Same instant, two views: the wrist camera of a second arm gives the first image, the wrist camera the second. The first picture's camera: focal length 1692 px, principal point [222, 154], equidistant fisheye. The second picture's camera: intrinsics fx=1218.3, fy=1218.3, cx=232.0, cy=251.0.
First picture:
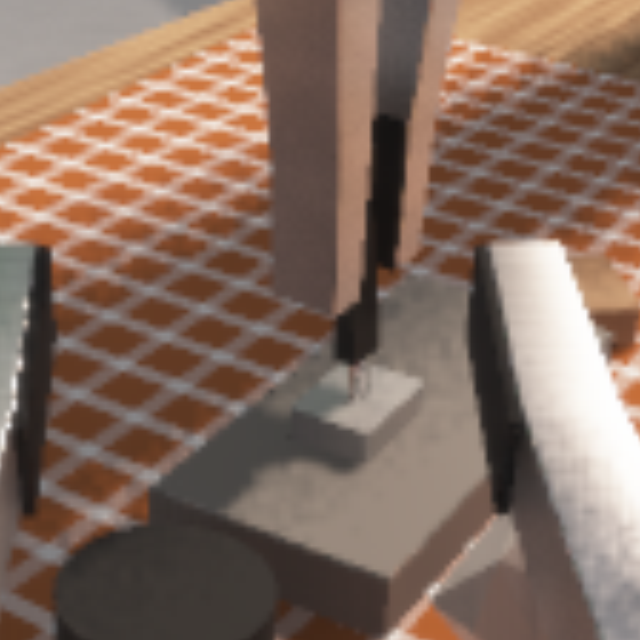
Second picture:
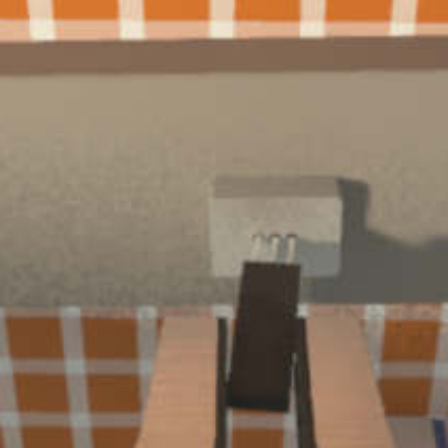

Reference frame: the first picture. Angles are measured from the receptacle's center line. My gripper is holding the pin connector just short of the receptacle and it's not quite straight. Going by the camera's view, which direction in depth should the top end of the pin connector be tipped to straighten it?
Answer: Toward the camera
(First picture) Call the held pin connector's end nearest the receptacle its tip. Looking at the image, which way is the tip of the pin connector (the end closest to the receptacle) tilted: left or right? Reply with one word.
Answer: right
